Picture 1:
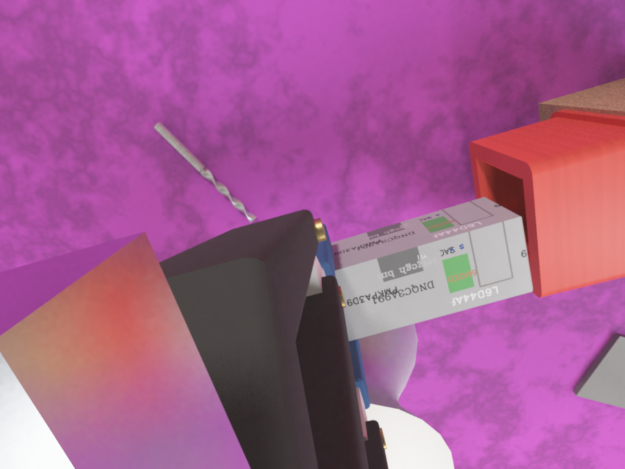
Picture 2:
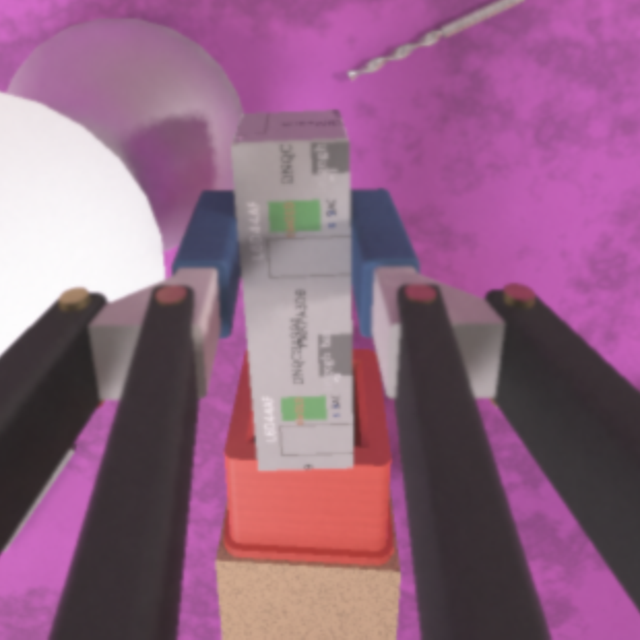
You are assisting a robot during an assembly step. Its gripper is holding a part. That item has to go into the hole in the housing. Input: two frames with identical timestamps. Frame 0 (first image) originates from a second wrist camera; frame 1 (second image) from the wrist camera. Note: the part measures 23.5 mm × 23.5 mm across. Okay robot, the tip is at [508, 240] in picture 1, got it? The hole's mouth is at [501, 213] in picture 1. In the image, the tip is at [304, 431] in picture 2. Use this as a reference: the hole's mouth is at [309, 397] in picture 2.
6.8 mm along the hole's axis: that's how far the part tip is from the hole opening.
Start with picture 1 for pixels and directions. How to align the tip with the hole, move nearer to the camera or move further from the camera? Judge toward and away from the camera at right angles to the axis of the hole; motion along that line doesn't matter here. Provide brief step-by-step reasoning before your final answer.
Picture 1: tip at [508, 240], hole at [501, 213]
Picture 2: tip at [304, 431], hole at [309, 397]
Let g be the gap along the axis, d the offset away from picture 1's camera, and s the offset downward in picture 1
s ≈ 9.2 mm
In picture 1 it looks 0.4 mm out along the axis: 0.94 g + 0.35 d - 0.01 s = 0.4
In picture 2 it looks -1.2 mm across the axis (right is positive): -0.42 d - 0.91 s = -1.2
Solving: g = 6.9 mm, d = -17.1 mm
So: further

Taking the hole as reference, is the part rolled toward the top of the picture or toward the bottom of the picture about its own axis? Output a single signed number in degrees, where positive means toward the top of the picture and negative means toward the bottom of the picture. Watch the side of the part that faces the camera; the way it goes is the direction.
4

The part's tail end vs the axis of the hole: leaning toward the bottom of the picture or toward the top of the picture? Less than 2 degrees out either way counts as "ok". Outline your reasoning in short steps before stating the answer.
Tip at [508, 240]
50 mm back along its center line: [351, 285]
If it were straight, that would be at [350, 281]
The difference has a component of 3.9 px toward the bottom of the picture
At about 3.15 px/mm, that's 3.9 / 3.15 = 1.2 mm
Its tail end leans asin(1.2 / 50) = 1° that way, so its tip points toward the top of the picture
So: ok

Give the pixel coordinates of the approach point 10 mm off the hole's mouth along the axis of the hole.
[473, 221]

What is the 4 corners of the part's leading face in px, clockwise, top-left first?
[486, 198], [521, 217], [533, 288], [497, 259]

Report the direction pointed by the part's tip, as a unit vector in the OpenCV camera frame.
[0.95, -0.29, -0.10]

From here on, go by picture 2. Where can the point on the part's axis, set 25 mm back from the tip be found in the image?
[301, 355]

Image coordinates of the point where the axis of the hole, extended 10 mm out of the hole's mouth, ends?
[308, 371]

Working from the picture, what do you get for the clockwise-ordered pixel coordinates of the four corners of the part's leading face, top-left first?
[265, 400], [342, 398], [351, 467], [260, 470]

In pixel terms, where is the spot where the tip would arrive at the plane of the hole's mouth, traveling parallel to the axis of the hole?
[305, 450]

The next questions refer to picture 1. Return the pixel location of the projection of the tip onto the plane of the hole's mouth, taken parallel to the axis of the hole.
[530, 234]

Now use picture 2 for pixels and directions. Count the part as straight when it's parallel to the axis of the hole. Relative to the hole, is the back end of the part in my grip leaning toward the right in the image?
No
